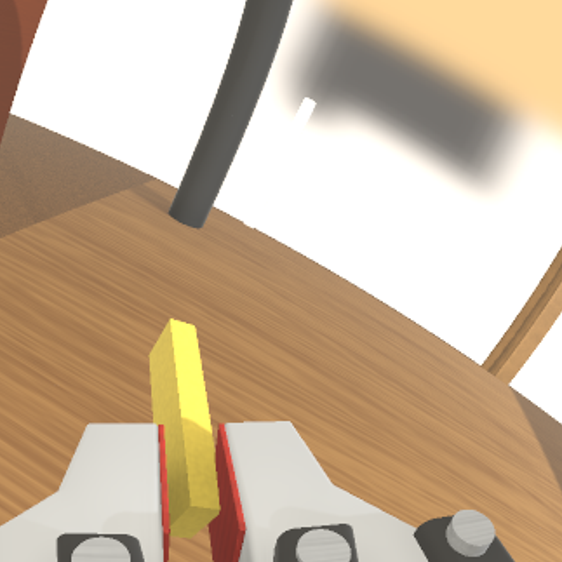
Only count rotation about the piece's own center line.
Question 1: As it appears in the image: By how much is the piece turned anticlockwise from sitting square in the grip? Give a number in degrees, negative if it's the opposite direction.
-22
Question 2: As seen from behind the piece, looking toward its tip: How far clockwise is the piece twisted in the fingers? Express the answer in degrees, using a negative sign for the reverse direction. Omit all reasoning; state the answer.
22
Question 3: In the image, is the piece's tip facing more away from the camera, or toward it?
away
